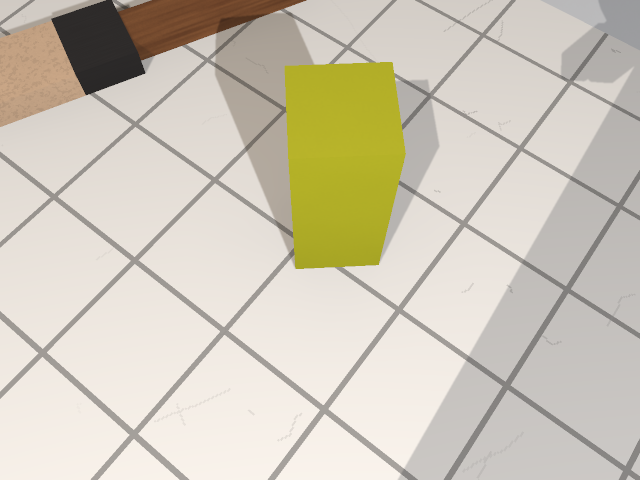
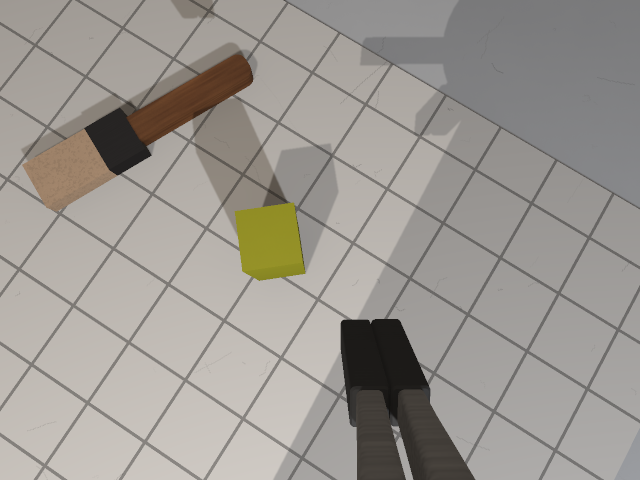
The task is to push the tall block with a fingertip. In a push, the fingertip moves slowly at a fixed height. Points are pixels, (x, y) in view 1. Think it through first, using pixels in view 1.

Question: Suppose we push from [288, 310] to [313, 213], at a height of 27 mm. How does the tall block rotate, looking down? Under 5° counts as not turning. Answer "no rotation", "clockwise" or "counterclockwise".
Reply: Center of mass: [337, 178]
Looking along the push, its line passes 6 mm left of the center of mass.
Pushing on the left turns it clockwise.
Answer: clockwise
